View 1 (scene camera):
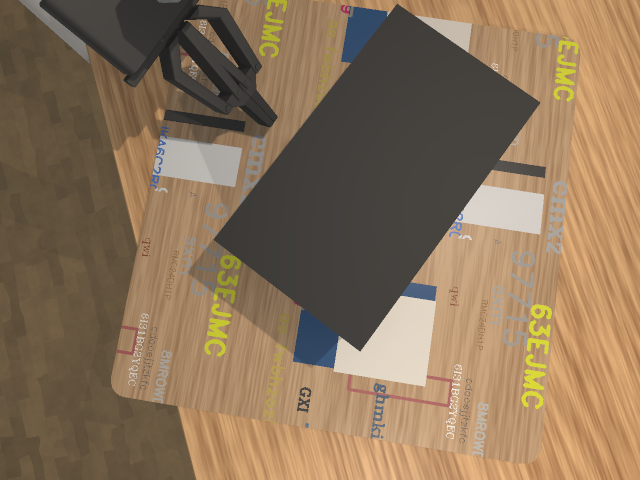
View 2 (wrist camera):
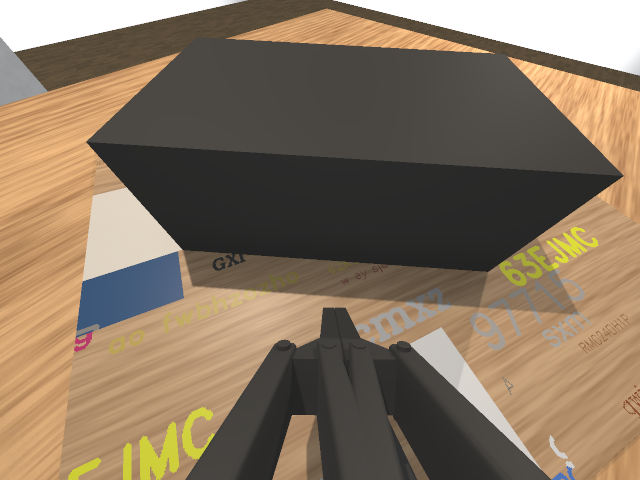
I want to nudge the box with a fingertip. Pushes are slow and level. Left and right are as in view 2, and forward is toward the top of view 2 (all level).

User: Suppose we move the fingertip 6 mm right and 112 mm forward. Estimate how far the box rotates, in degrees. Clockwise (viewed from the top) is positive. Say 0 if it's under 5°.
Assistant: 0

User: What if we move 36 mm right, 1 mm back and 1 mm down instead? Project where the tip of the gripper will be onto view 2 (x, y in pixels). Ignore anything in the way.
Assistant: [402, 329]

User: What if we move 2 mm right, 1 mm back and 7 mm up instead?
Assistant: [340, 324]

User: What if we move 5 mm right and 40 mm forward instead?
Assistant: [339, 257]

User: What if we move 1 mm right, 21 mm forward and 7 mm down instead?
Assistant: [333, 292]

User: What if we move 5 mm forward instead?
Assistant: [333, 316]
